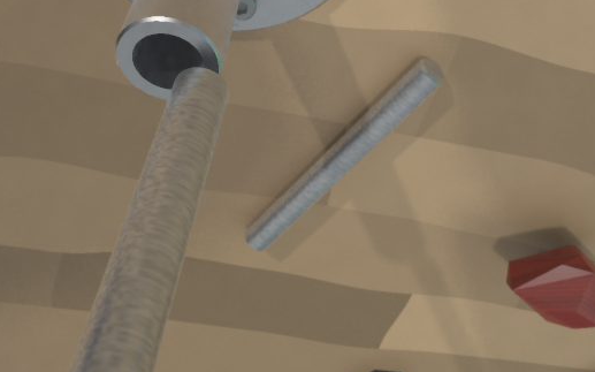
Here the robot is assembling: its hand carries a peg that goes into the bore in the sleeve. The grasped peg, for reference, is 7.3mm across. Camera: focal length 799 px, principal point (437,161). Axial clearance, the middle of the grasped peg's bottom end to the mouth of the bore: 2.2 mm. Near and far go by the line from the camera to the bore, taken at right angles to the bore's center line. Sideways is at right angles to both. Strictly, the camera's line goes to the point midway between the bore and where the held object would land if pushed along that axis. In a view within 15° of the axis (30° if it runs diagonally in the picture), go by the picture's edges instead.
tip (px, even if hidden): (202,86)
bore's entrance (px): (168,62)
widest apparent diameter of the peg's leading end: 46 px
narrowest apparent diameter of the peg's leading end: 34 px
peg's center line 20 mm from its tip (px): (171,185)
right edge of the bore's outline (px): (203,73)
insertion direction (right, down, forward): [-0.04, -0.69, 0.72]
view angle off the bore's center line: 39°
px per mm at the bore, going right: 7.7
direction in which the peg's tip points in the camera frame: [-0.03, -0.66, 0.75]
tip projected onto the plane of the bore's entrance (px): (205,76)
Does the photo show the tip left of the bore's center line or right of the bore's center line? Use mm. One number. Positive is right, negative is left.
5
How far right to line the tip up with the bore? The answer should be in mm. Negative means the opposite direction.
-5
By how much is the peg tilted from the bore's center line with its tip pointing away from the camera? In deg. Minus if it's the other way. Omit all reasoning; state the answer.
2
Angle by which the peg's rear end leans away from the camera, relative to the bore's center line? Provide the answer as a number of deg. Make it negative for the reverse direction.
-2
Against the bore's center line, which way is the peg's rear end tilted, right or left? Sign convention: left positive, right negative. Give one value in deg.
1
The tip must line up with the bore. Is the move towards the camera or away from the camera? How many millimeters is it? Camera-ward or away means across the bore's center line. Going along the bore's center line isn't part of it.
1 mm towards
